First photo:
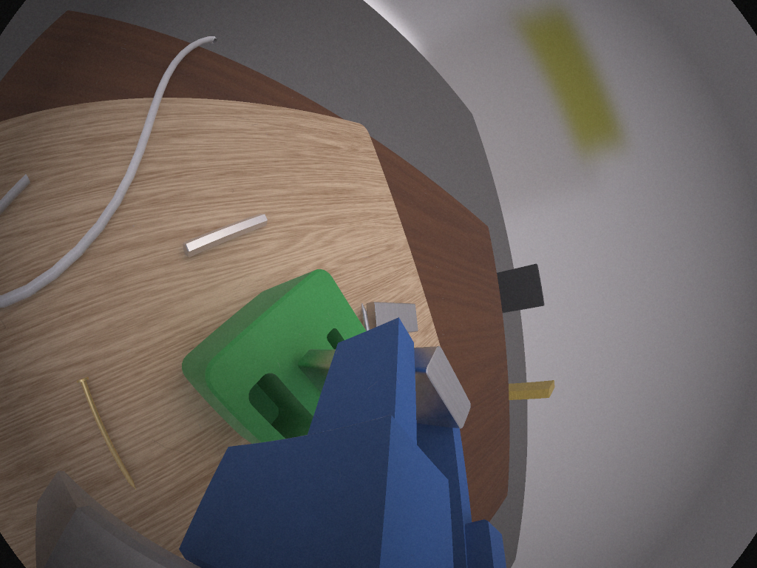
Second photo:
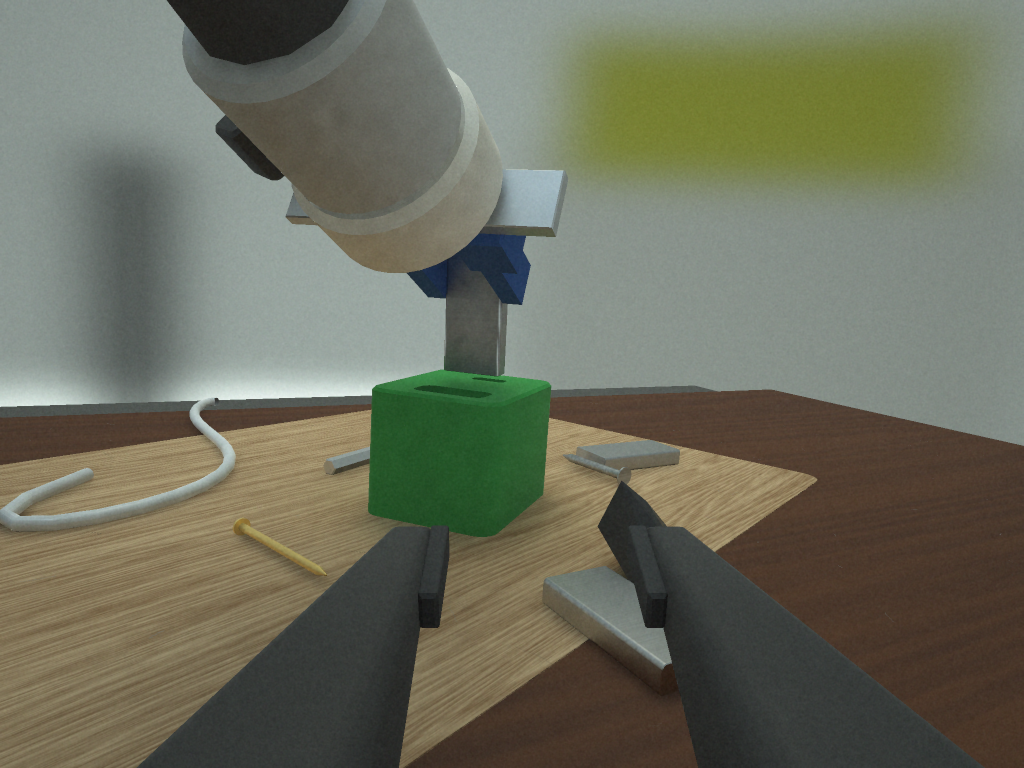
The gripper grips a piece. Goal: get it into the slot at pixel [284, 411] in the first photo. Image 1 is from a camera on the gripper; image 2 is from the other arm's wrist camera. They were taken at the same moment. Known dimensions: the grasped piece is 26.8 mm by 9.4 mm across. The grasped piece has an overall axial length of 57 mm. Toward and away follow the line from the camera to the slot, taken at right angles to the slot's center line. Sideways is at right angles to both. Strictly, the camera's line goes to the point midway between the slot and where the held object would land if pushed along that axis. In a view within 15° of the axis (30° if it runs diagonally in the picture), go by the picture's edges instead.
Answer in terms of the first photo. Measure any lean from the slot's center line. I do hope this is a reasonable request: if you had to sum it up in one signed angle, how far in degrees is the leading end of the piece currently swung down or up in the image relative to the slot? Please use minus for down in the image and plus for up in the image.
+2°
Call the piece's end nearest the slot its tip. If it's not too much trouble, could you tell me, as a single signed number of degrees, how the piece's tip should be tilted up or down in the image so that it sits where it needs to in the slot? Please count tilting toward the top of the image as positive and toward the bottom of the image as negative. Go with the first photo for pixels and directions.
-2°
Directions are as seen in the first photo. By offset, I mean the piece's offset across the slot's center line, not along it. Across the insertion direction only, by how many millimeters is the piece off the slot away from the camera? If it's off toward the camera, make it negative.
+12 mm
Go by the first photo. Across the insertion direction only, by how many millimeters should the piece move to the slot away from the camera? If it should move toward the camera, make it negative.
-12 mm
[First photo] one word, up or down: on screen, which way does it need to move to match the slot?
down
